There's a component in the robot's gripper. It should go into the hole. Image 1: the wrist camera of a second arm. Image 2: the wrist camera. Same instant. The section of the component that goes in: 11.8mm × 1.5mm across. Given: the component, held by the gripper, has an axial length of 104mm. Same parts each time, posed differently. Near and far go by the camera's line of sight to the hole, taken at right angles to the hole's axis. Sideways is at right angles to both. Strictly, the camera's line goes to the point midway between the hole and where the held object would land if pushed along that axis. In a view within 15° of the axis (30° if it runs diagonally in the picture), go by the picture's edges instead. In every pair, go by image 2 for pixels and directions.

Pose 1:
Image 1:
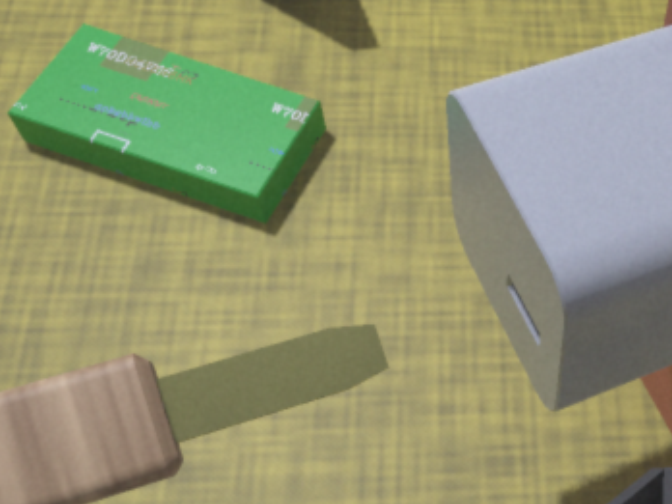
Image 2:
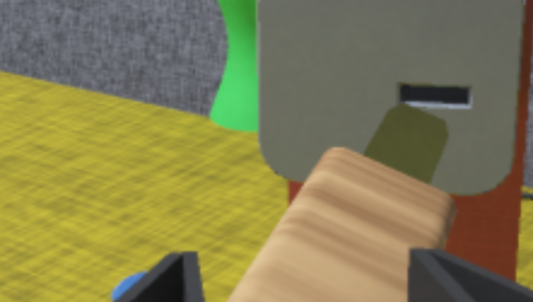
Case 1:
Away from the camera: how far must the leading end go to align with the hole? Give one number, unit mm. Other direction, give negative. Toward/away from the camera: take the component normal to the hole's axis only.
6
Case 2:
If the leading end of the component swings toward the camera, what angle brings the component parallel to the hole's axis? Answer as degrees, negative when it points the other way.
-1
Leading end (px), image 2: (423, 112)

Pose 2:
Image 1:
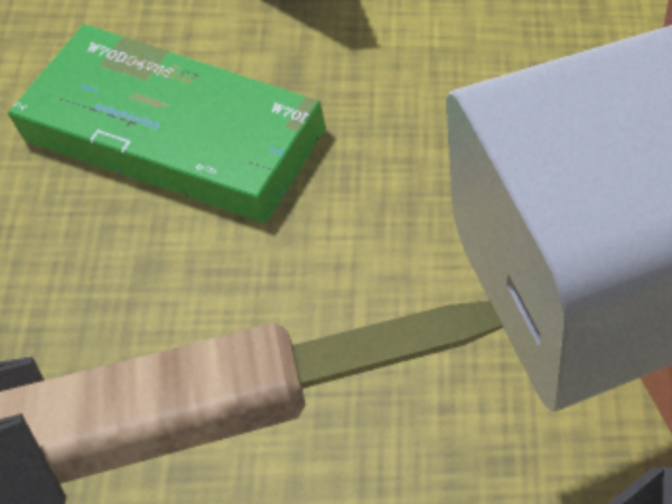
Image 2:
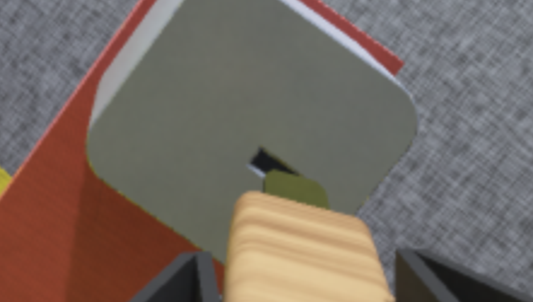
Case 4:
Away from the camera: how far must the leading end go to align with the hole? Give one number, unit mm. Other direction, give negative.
1
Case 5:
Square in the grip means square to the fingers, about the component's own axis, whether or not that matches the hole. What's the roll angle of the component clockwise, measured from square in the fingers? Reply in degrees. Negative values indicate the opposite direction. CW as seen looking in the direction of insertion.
15
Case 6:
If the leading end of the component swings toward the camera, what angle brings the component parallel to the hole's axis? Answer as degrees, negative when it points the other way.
5
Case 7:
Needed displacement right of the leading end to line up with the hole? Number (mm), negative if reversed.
-2
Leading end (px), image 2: (293, 176)

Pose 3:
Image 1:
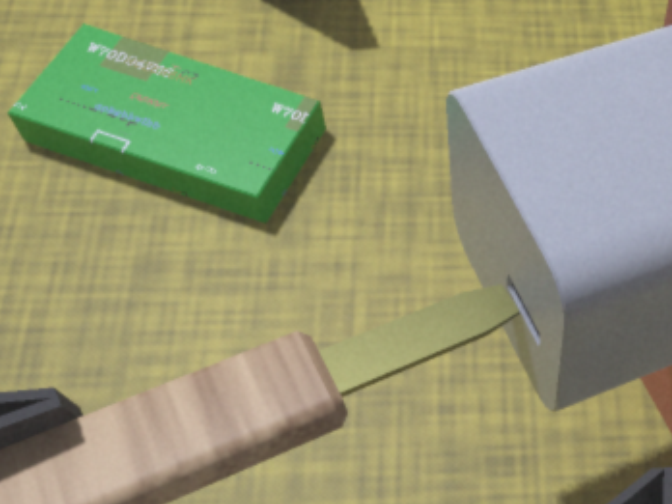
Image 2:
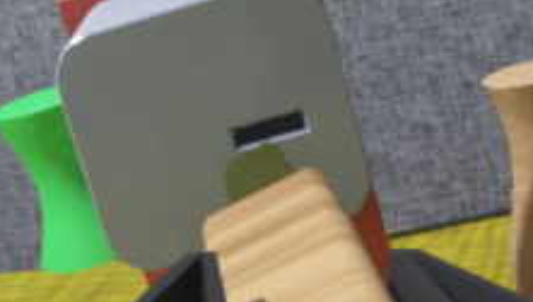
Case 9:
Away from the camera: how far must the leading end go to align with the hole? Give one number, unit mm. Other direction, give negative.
-4
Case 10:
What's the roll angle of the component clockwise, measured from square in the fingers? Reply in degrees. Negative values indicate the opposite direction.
-27
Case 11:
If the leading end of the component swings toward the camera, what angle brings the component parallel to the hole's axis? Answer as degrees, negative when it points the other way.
0
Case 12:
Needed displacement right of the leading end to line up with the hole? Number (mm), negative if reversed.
5
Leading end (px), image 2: (248, 152)

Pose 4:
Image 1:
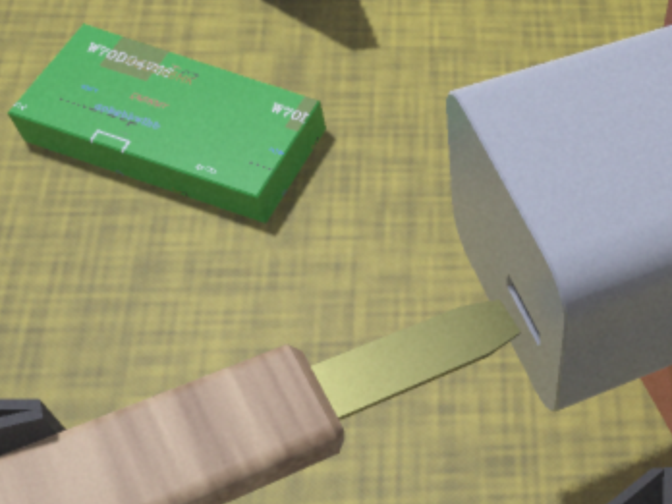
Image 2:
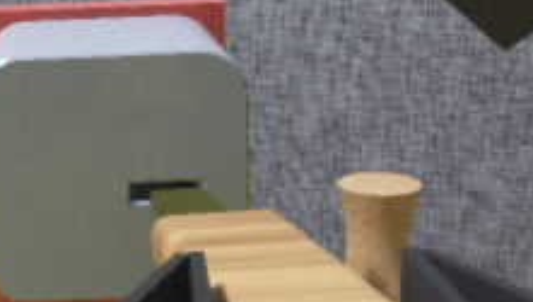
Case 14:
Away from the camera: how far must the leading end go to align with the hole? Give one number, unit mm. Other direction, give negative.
1
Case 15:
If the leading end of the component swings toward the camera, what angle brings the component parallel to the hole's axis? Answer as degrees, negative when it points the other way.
3
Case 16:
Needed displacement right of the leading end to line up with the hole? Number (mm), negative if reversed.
-1
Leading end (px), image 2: (172, 190)

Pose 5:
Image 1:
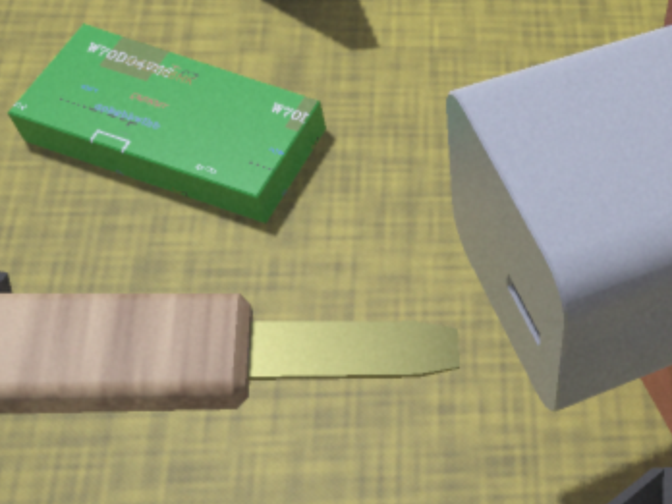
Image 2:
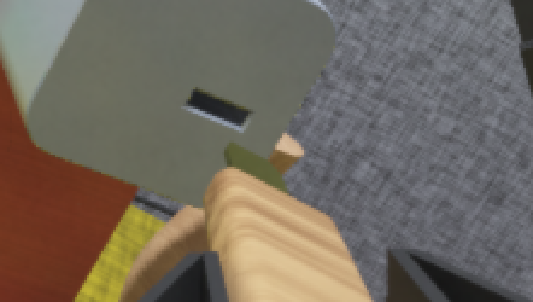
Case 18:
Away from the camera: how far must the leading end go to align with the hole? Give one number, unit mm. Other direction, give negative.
-3
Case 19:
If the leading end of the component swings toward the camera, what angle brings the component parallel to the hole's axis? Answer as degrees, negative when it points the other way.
20
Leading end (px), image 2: (248, 152)

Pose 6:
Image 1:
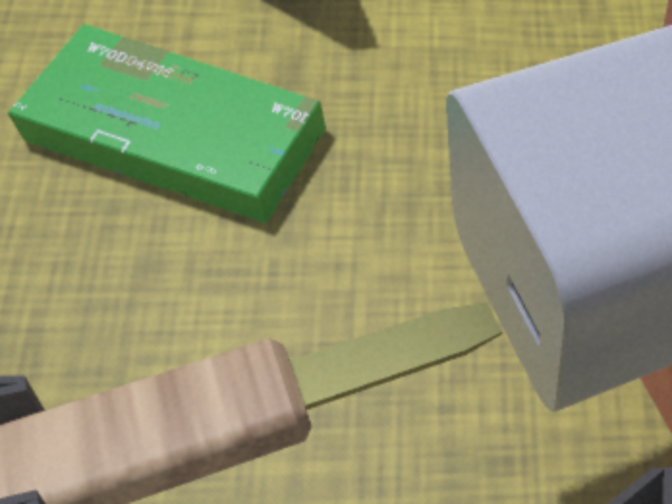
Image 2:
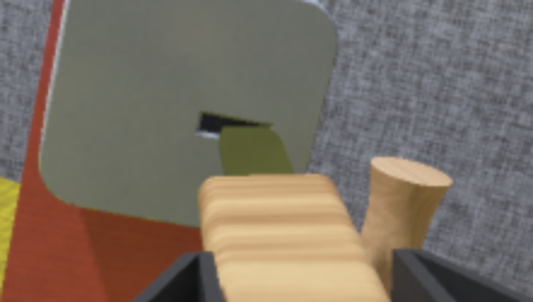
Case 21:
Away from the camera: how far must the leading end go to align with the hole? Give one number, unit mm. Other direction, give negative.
1
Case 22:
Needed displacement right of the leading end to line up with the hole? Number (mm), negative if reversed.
-2
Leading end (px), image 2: (245, 128)
